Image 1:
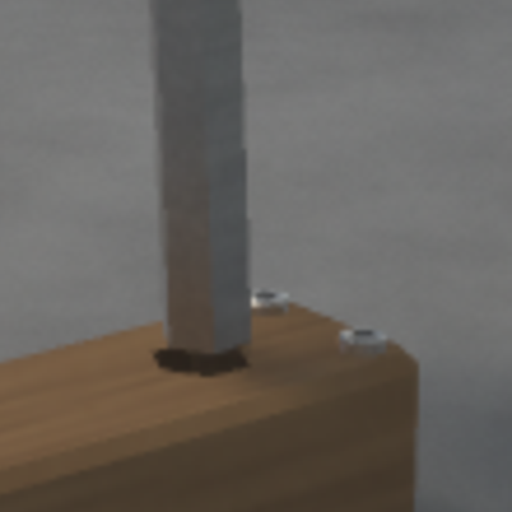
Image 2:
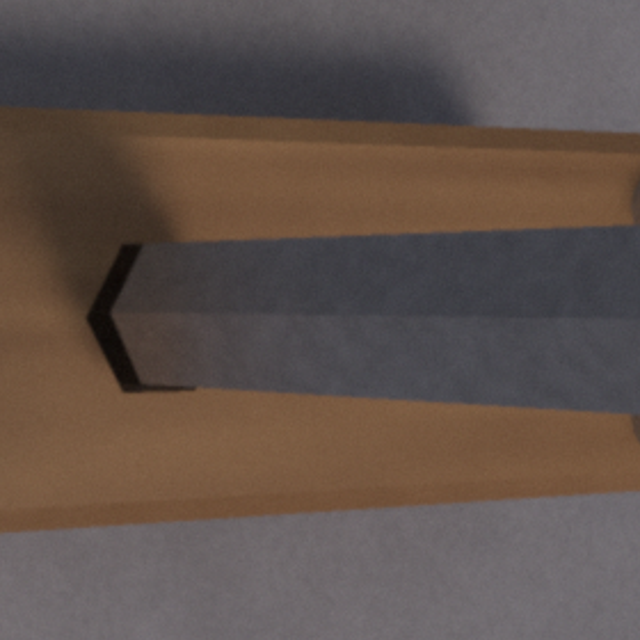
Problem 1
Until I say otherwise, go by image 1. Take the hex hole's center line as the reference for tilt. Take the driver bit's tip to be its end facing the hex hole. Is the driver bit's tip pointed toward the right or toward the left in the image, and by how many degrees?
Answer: Toward the right, 3°
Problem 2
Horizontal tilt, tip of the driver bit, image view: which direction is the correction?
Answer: Left
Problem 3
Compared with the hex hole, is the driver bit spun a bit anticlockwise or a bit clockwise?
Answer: clockwise
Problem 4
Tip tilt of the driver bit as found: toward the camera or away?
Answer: As found, the tip is tilted 4° away from the camera.
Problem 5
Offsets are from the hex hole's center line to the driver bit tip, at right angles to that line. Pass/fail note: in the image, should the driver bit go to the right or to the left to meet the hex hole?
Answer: To the left
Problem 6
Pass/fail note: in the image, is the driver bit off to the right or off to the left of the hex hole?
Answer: Off to the right
